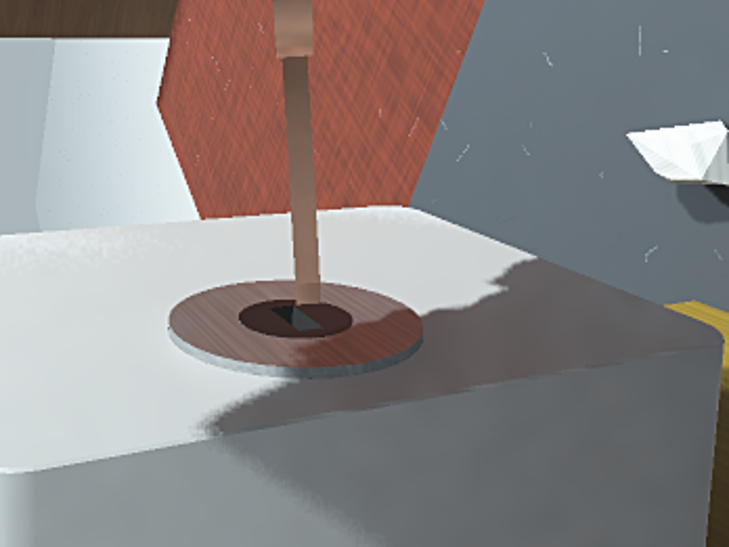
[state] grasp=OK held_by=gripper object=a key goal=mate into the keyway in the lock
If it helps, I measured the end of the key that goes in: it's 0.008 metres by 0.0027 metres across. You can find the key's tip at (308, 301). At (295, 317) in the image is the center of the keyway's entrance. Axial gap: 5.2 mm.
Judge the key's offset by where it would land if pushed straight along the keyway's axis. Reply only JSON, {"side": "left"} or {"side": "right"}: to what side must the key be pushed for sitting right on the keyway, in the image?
{"side": "left"}
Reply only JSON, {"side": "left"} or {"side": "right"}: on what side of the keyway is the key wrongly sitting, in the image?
{"side": "right"}
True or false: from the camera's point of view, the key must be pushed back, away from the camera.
True
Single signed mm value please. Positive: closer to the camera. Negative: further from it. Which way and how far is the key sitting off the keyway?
9.0
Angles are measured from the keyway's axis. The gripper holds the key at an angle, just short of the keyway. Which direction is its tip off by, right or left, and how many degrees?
Right, 5 degrees
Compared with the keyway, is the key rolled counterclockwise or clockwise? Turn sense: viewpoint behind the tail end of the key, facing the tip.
clockwise
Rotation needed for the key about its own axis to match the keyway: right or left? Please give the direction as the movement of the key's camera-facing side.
right
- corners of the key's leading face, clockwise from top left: (296, 299), (320, 297), (321, 303), (296, 304)
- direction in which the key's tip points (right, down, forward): [0.06, 1.00, 0.06]
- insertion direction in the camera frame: [-0.03, 0.99, 0.13]
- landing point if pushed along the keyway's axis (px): (307, 345)
